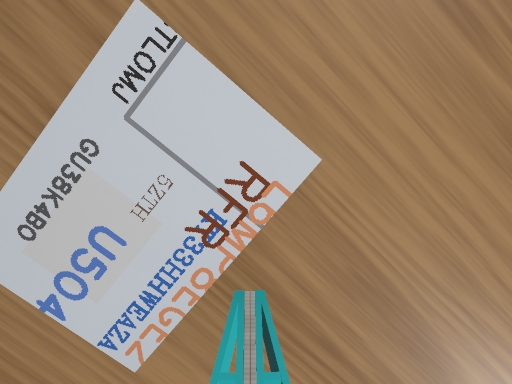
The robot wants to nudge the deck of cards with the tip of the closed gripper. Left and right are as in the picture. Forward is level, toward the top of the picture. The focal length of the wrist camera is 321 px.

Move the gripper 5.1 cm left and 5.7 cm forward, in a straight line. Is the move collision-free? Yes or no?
No
